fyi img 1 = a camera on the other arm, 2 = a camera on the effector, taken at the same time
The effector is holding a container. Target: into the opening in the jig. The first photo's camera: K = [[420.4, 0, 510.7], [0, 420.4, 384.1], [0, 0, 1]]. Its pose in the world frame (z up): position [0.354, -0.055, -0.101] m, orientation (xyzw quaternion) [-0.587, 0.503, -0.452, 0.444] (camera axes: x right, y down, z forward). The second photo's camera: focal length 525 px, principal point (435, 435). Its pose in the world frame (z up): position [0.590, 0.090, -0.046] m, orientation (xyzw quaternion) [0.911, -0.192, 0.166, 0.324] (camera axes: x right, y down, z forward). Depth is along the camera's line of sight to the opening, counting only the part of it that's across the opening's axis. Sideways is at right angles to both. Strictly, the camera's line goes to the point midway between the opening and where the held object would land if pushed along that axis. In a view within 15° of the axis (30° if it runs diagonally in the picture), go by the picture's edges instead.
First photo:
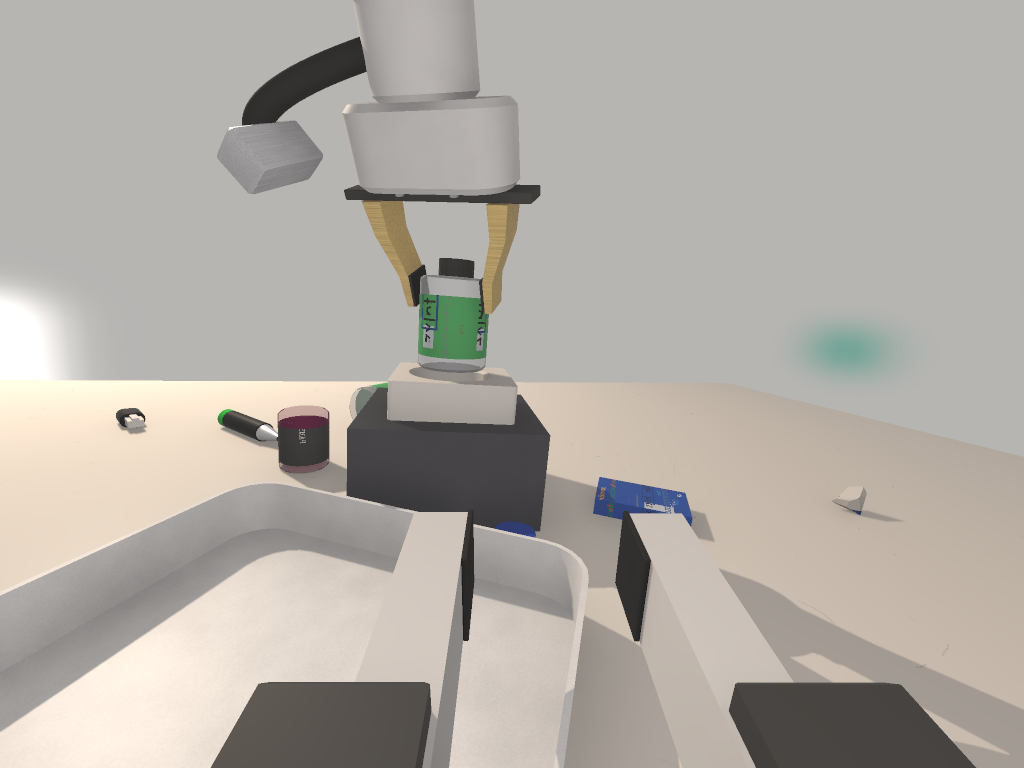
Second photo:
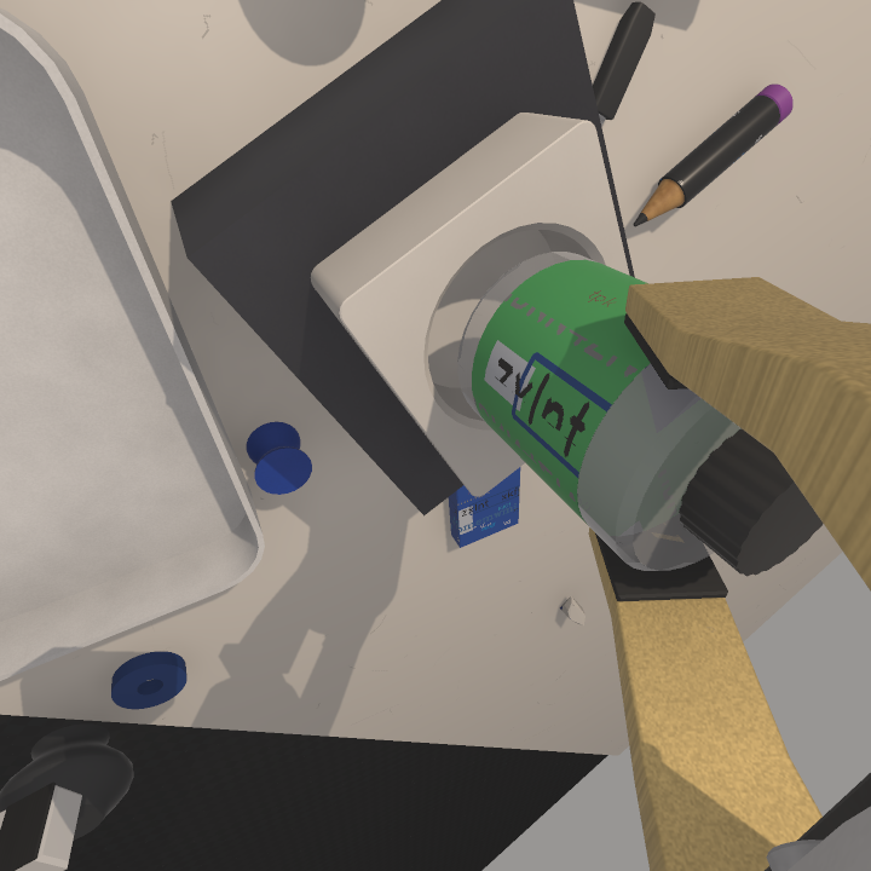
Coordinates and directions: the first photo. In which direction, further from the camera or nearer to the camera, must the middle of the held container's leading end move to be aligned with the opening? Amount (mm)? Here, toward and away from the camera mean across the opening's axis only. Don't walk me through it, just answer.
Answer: Nearer, 0.8 mm
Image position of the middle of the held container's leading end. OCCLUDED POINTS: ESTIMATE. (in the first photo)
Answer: (451, 367)
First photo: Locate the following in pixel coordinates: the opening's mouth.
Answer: (451, 373)
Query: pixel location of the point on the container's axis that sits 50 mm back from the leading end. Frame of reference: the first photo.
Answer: (455, 296)
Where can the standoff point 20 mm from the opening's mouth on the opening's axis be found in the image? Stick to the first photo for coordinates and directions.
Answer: (452, 345)
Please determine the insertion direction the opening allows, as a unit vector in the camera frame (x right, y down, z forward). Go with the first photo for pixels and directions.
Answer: [-0.08, 0.98, 0.20]
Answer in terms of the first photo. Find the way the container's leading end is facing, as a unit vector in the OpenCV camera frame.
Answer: [-0.08, 0.98, 0.19]
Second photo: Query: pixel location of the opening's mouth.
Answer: (522, 337)
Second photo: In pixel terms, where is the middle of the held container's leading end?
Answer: (534, 342)
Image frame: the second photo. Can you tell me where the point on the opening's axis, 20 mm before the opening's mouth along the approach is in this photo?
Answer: (567, 368)
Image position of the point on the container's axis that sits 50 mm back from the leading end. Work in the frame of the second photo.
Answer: (678, 440)
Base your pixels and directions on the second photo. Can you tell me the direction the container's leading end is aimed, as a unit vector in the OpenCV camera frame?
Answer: [-0.43, -0.52, 0.74]
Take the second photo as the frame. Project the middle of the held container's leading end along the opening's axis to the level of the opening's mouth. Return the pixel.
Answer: (525, 336)
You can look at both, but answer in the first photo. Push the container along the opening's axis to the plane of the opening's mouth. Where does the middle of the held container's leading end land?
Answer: (451, 373)
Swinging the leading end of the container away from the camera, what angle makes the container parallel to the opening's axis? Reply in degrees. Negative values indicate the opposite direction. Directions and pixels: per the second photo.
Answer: 0
